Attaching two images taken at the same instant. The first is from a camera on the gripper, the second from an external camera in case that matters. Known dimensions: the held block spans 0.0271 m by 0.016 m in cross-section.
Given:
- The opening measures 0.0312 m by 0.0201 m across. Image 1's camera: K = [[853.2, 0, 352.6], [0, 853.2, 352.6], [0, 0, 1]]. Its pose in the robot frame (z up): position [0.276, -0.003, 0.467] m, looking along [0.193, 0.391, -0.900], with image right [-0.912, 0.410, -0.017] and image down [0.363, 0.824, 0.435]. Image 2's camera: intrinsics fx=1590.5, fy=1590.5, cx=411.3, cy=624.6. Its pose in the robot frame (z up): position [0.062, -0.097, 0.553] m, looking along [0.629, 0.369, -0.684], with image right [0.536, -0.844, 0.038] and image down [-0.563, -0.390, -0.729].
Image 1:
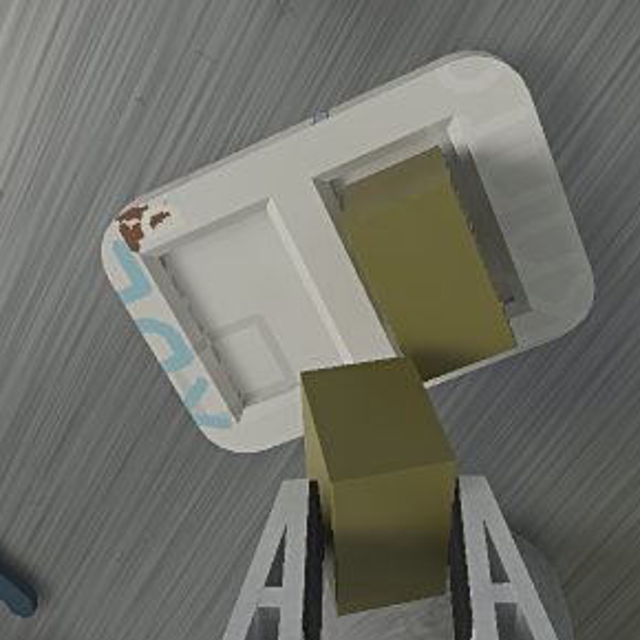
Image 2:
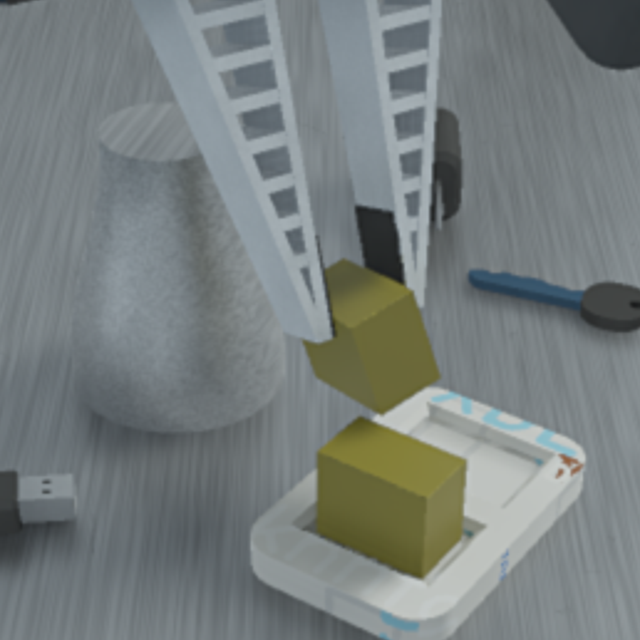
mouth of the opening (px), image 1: (253, 317)
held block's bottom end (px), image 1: (356, 431)
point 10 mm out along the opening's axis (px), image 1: (245, 343)
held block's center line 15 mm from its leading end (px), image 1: (380, 504)
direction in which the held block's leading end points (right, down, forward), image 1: [-0.22, -0.60, 0.77]
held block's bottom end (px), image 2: (377, 378)
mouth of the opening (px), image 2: (464, 453)
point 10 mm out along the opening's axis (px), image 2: (466, 417)
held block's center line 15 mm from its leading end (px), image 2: (357, 320)
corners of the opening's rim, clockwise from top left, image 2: (382, 450), (429, 408), (545, 455), (501, 500)
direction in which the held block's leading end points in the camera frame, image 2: [0.27, 0.73, 0.63]
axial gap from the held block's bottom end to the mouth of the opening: 20.4 mm
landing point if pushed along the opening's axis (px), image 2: (375, 454)
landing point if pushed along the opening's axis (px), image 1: (357, 370)
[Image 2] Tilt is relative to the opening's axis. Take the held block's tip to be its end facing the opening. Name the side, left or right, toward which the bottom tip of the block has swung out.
right
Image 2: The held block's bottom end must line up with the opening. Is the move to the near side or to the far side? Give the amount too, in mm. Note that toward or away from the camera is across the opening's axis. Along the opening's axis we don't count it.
2.2 mm to the far side
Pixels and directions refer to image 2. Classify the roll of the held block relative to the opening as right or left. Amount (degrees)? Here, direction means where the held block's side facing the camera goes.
22° left
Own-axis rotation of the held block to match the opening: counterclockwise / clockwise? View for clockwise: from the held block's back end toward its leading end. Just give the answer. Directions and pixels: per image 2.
counterclockwise
